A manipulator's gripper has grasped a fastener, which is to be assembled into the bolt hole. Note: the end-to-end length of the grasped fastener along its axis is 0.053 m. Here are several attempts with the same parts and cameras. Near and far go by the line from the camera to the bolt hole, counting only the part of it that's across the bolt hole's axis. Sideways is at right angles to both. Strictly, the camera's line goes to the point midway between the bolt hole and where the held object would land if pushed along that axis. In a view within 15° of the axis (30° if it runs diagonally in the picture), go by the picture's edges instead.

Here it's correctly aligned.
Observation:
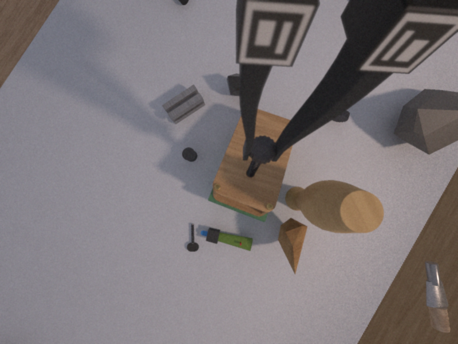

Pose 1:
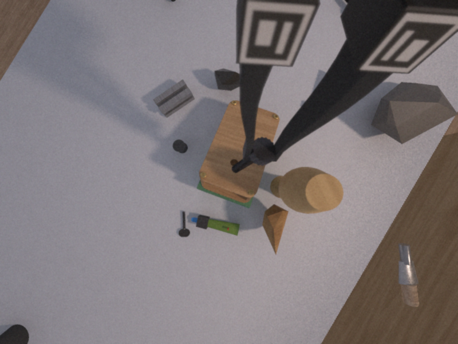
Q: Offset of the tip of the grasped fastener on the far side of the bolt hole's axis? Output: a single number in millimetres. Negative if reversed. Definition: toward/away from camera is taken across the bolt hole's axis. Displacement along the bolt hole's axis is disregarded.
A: -11.5
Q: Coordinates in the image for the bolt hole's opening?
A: [234, 162]
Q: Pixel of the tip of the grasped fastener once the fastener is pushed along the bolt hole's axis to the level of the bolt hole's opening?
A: [234, 173]
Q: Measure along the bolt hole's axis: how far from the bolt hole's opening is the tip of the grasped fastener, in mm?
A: Hard to tell from this far: roughly 0 to 17 mm. A closer look would settle it.

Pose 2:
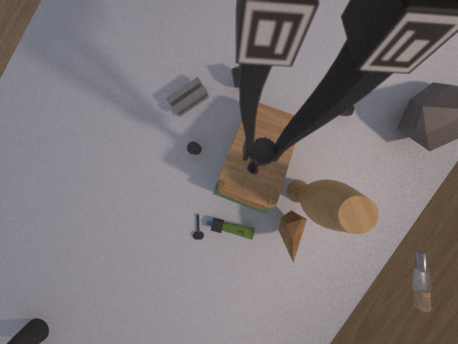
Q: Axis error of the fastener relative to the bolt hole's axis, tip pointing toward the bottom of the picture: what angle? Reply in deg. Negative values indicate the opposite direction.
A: -1
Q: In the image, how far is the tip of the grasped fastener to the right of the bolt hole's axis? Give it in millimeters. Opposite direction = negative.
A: -3.9
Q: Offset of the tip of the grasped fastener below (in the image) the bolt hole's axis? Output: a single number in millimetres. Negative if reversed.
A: -0.1
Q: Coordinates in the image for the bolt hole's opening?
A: [254, 170]
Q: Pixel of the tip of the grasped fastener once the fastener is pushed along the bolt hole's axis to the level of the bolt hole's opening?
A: [250, 170]
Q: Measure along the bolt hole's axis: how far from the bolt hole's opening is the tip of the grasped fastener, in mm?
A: Hard to tell from this far: roughly 0 to 10 mm. A closer look would settle it.

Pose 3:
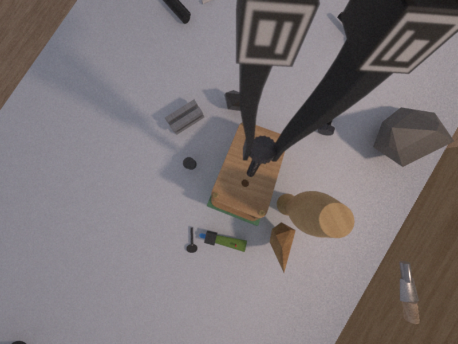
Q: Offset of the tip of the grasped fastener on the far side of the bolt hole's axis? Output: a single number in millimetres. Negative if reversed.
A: 2.5
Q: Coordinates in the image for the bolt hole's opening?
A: [245, 183]
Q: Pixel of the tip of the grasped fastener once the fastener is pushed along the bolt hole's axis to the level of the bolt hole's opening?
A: [246, 180]
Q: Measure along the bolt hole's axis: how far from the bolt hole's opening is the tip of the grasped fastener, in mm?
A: Hard to tell from this far: roughly 8 to 29 mm. A closer look would settle it.

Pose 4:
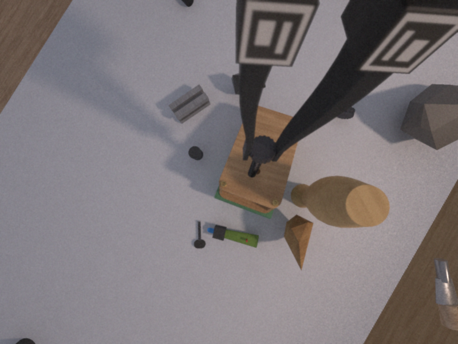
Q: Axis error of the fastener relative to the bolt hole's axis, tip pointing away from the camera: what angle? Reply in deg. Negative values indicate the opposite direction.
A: -1
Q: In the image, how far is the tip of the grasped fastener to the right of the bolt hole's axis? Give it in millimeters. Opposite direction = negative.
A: -2.3
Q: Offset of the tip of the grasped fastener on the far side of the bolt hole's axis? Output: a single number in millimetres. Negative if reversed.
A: -5.7
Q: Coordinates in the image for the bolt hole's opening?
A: [256, 170]
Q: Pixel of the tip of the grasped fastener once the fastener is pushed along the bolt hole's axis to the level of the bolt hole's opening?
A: [251, 174]
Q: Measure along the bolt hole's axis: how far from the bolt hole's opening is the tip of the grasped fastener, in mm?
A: 1.5 mm

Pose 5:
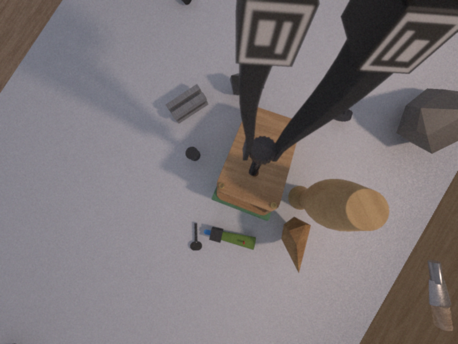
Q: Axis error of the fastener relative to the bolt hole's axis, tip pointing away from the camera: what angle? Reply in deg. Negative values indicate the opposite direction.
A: 3
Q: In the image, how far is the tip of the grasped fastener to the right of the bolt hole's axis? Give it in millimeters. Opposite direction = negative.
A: -1.5
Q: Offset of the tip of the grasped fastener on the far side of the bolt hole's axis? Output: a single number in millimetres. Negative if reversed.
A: -0.9
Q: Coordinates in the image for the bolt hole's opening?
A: [254, 172]
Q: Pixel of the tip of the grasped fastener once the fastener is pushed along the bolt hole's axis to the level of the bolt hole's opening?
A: [252, 172]
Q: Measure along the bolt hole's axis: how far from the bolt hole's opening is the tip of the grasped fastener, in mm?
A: 0.3 mm

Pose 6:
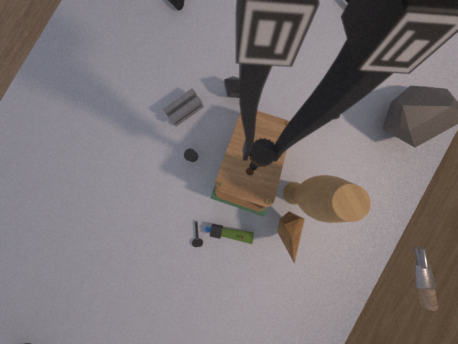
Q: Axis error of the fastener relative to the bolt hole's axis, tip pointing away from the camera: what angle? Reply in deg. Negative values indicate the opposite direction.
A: 10
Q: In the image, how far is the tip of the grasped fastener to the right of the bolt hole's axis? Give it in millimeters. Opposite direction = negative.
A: 0.8
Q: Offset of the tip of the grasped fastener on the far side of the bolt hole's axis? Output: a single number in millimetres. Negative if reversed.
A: 1.4
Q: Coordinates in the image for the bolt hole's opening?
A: [249, 171]
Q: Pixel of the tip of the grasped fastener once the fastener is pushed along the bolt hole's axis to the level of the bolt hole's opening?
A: [251, 170]
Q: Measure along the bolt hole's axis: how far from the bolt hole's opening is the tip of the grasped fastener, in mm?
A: Hard to tell from this far: roughly 0 to 16 mm. A closer look would settle it.
